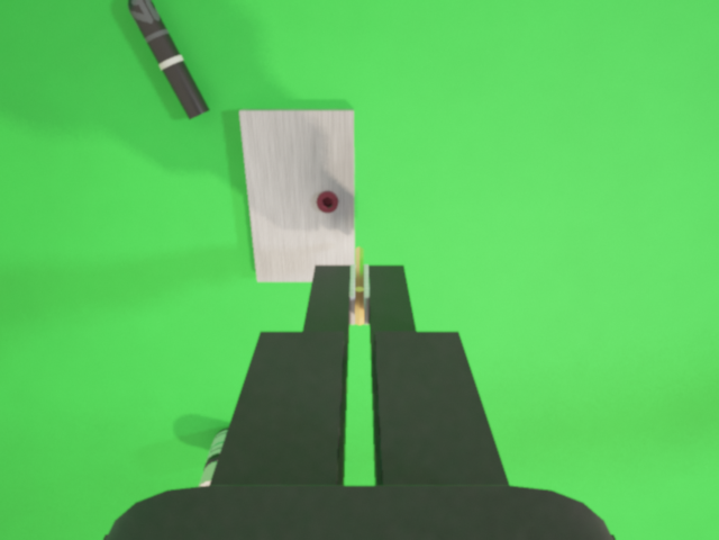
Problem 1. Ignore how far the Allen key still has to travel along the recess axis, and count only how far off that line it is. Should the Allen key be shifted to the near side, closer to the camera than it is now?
Yes
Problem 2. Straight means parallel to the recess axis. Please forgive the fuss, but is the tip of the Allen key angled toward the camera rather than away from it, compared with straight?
Yes
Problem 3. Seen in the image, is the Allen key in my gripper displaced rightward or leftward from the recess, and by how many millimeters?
Rightward, 15.2 mm
